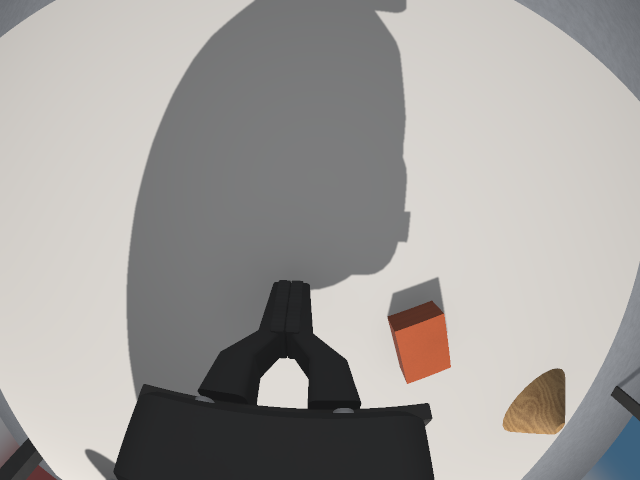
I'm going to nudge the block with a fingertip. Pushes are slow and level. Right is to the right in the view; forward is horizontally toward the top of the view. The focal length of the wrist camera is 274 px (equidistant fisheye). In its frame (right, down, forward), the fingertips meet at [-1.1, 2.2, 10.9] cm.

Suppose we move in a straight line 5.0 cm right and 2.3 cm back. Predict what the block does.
It slides, and turns clockwise by about 15° (seen from above).

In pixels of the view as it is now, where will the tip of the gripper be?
[406, 339]

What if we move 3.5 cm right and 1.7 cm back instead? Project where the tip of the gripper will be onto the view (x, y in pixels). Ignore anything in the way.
[375, 330]
